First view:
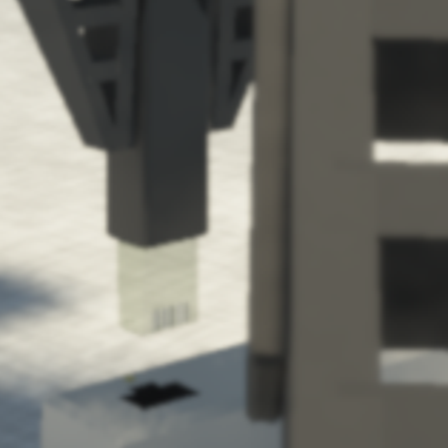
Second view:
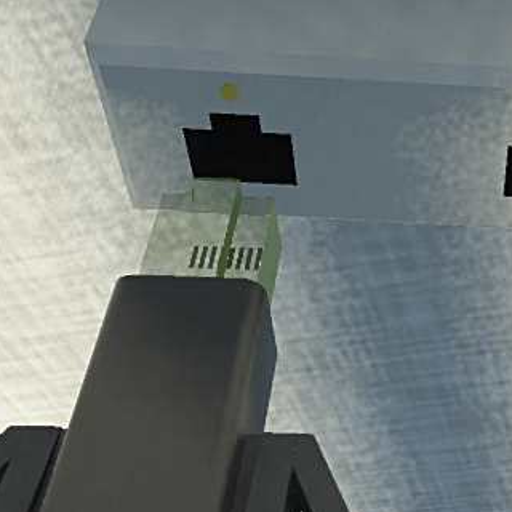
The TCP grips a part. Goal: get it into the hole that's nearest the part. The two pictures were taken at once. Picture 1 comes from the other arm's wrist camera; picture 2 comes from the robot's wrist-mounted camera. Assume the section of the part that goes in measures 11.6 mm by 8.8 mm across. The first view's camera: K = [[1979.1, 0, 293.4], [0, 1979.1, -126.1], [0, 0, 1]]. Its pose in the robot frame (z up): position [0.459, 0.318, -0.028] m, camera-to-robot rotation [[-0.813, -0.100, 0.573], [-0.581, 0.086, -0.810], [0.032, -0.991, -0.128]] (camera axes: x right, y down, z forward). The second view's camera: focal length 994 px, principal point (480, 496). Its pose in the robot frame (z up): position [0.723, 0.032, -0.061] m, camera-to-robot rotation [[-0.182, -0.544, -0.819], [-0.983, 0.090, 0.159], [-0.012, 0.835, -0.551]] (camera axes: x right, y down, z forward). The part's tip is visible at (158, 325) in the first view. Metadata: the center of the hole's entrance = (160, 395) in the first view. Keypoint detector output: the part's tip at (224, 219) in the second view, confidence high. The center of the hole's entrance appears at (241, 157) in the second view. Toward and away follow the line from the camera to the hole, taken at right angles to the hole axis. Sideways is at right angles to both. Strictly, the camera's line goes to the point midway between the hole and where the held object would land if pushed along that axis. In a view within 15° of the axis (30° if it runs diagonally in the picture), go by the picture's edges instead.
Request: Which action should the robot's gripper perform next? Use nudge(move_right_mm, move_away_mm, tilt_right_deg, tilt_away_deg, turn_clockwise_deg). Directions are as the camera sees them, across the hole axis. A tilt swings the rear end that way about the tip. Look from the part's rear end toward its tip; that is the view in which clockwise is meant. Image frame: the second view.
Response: nudge(0.3, 1.0, 1, 3, 1)
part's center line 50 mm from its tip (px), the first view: (156, 24)
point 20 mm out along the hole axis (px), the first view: (163, 278)
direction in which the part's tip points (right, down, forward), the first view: [0.00, 1.00, 0.09]
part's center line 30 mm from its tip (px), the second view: (171, 433)
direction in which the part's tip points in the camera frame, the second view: [0.01, -0.81, 0.59]
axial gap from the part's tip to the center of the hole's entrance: 11.7 mm
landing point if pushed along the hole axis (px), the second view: (240, 150)
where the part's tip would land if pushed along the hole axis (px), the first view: (156, 393)
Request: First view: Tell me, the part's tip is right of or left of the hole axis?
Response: left
